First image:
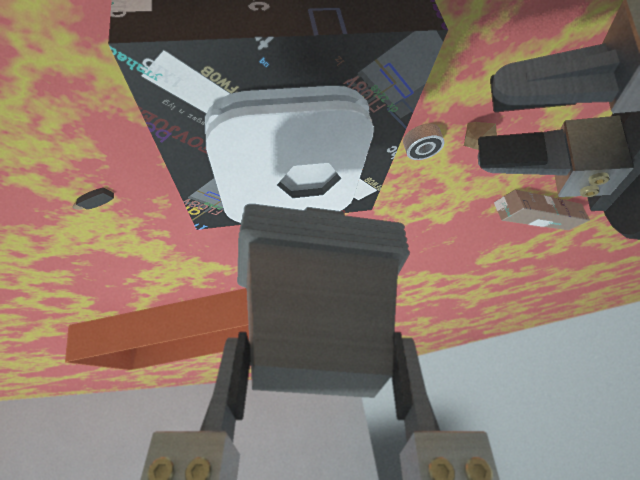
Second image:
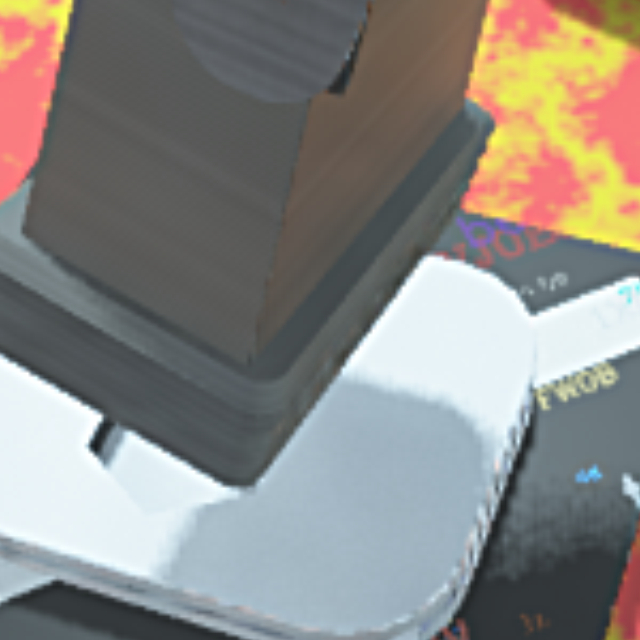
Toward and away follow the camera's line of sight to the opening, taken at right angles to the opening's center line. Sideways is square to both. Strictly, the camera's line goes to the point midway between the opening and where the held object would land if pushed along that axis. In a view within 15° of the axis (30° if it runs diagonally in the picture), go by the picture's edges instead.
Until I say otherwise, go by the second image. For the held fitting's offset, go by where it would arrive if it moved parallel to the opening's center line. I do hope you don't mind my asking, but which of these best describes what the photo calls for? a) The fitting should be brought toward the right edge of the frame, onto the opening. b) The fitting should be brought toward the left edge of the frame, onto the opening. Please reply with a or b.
b
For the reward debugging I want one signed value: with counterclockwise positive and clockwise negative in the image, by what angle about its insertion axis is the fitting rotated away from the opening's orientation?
-7°
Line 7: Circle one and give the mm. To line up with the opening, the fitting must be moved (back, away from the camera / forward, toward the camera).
Back, away from the camera, 7 mm
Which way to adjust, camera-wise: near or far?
Far.
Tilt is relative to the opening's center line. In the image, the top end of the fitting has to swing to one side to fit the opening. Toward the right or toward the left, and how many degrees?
Toward the left, 20°
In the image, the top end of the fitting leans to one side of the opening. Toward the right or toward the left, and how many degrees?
Toward the right, 20°
